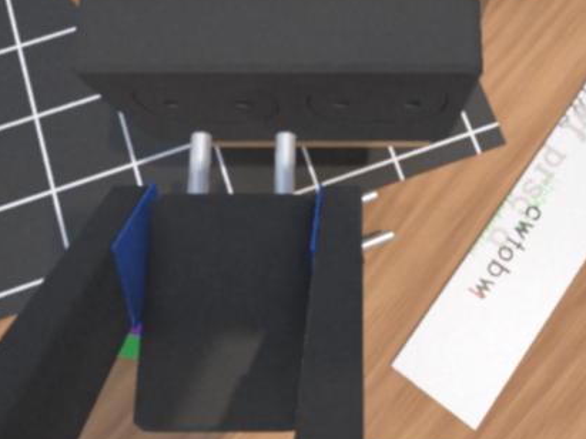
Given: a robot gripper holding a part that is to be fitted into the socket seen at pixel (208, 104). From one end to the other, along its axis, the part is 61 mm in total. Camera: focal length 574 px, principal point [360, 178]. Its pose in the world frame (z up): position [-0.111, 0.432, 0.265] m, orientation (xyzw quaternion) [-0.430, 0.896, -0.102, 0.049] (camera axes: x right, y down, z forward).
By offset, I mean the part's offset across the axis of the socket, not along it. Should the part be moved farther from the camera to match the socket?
Yes

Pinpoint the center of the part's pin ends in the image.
[243, 133]

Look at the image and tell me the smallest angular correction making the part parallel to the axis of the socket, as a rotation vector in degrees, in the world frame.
[0, 0, 0]

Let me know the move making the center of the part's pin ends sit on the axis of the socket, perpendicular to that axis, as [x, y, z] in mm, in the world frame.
[9.1, 11.4, -21.8]

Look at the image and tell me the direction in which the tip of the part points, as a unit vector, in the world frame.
[0.78, -0.63, 0.00]

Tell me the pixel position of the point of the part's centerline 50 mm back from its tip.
[232, 365]

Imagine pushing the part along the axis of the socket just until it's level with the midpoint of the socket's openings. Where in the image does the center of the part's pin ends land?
[246, 71]

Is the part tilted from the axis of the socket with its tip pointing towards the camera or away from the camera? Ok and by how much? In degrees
0°

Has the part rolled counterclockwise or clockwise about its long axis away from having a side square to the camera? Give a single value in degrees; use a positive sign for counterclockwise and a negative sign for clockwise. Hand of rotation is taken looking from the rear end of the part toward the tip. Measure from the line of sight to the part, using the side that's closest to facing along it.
12

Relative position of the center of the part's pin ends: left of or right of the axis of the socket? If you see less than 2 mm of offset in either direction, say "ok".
right

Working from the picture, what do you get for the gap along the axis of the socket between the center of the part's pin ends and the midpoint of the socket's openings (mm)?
15 mm

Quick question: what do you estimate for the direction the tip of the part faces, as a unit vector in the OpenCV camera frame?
[0.00, -0.97, 0.23]

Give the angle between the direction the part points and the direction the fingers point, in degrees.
47°
